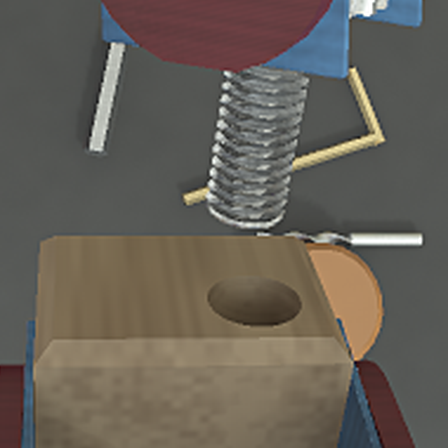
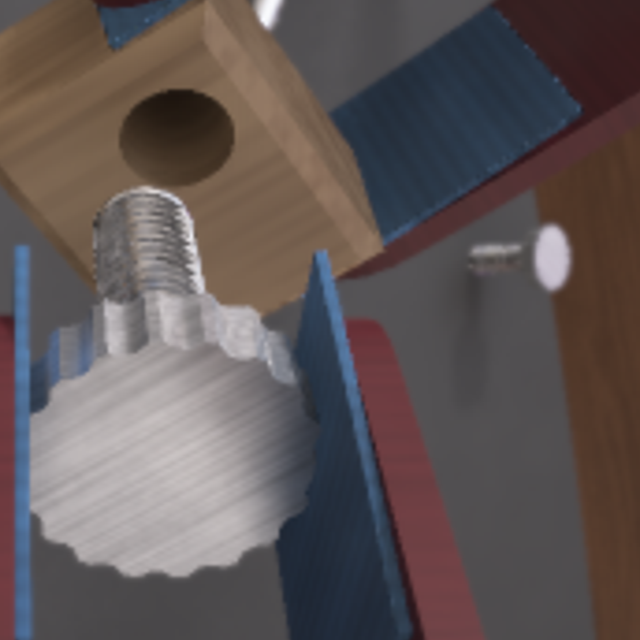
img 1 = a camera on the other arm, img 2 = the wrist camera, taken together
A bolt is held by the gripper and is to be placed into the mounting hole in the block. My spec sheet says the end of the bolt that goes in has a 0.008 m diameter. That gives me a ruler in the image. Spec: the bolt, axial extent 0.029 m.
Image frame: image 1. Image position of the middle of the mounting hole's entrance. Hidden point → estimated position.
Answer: x=254, y=300
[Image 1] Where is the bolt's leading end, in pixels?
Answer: x=244, y=210
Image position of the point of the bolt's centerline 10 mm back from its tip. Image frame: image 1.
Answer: x=260, y=117
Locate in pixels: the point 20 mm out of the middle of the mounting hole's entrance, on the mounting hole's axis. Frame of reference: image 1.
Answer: x=274, y=108
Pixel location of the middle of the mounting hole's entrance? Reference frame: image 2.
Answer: x=177, y=139
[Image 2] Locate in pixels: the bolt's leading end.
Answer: x=142, y=228
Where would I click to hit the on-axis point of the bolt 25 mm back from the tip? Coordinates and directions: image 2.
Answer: x=165, y=430
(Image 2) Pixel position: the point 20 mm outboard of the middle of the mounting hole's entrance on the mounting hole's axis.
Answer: x=200, y=292
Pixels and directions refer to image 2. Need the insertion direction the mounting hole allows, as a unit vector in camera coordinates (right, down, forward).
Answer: [0.00, -0.50, 0.86]
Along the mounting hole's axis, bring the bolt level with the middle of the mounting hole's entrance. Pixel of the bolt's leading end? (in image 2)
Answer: x=137, y=174
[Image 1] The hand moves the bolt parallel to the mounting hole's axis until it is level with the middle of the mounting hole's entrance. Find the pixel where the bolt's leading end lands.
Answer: x=237, y=276
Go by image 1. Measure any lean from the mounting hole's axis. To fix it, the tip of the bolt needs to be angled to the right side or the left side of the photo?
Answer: It needs to be angled to the right side.
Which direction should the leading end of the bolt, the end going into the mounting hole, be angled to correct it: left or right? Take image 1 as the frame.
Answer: right
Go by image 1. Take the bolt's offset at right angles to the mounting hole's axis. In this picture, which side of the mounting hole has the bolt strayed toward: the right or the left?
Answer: It has strayed toward the left.
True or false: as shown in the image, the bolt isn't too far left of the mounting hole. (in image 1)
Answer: False
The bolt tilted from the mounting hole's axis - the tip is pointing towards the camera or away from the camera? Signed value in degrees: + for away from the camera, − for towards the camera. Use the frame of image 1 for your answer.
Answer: 1
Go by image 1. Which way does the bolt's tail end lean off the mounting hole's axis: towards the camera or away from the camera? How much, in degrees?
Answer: Towards, 1 degree
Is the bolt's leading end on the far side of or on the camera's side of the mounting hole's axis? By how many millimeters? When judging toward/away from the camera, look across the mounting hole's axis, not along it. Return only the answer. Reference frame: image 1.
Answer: Far side, 4.2 mm
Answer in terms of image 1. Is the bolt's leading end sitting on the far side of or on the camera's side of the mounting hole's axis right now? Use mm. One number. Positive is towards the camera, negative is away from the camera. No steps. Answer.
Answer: -4.2
